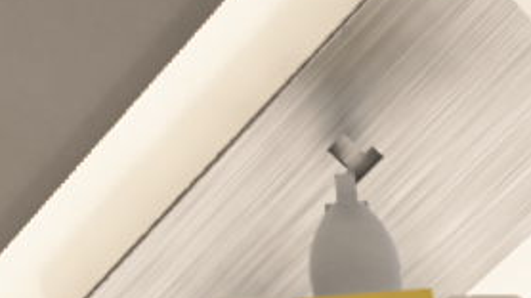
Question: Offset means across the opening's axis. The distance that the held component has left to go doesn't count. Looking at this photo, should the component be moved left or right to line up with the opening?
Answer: It should be moved right.
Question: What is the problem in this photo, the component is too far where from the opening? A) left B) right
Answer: A
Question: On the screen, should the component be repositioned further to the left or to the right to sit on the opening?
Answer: It should be repositioned further to the right.
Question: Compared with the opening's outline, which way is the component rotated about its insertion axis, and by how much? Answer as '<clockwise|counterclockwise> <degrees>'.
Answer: clockwise 42.2
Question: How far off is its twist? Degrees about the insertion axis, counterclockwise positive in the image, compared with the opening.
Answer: -42.2
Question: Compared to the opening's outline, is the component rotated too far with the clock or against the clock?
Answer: with
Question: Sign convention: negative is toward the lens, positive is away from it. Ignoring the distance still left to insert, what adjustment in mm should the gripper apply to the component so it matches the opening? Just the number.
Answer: -0.6
